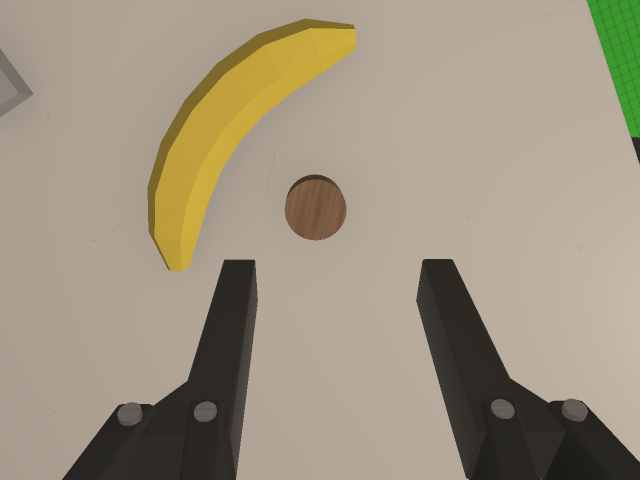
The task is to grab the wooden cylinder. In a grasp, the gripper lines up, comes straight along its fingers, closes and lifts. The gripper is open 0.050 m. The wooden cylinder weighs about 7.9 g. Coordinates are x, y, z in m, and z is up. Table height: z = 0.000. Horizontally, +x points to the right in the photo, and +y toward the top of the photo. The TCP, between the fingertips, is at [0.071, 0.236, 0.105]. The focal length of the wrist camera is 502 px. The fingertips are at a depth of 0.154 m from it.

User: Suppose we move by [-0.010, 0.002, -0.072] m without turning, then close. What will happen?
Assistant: The fingers miss it, and close on air.

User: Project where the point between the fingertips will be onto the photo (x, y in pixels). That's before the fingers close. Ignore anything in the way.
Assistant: [305, 225]

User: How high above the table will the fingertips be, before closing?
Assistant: 0.033 m
